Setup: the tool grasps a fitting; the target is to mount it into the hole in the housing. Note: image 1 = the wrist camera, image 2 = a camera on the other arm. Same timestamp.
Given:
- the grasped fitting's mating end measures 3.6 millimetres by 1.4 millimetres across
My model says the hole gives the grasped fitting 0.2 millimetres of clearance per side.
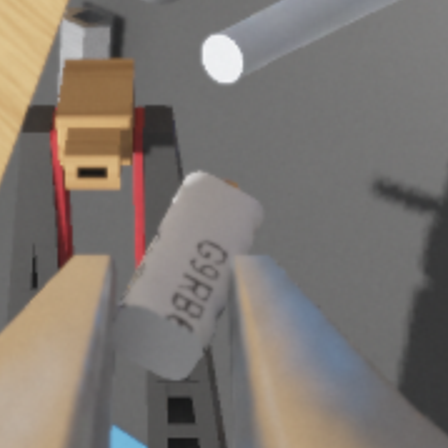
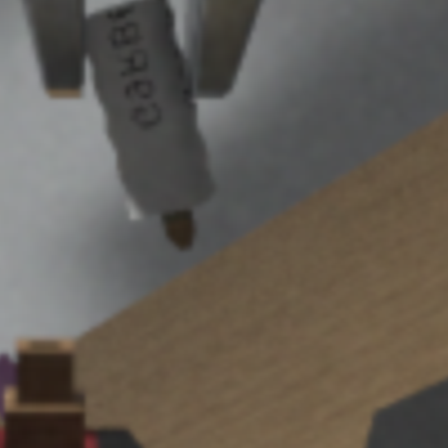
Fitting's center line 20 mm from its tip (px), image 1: [183, 281]
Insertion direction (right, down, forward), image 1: [0.00, -0.65, 0.76]
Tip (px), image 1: [230, 182]
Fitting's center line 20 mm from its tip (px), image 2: [144, 94]
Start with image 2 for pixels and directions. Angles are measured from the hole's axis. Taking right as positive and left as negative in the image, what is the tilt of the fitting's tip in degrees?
17.4°
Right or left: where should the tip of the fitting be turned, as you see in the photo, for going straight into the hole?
left
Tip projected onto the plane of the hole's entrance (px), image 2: [181, 329]
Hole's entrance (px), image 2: [44, 345]
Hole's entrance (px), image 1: [92, 172]
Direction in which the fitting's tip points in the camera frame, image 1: [0.30, -0.61, 0.73]
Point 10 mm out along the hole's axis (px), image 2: [44, 268]
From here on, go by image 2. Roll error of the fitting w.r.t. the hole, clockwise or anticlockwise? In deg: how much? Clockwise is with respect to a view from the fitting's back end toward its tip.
23.1° clockwise
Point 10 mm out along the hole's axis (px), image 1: [87, 217]
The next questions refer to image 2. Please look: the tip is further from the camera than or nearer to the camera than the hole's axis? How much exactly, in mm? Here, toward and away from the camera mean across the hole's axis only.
7 mm further
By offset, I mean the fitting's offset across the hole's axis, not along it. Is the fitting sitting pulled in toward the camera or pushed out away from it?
Pushed out away from the camera, 7 mm.
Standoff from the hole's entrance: 11 mm
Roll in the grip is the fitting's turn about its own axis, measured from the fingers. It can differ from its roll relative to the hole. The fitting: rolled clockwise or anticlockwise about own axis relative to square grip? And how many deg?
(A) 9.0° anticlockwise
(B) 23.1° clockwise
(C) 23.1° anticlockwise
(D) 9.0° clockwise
B
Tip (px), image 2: [185, 249]
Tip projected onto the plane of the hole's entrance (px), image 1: [227, 134]
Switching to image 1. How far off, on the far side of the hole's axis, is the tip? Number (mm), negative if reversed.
-7
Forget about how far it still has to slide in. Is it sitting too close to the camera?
Yes
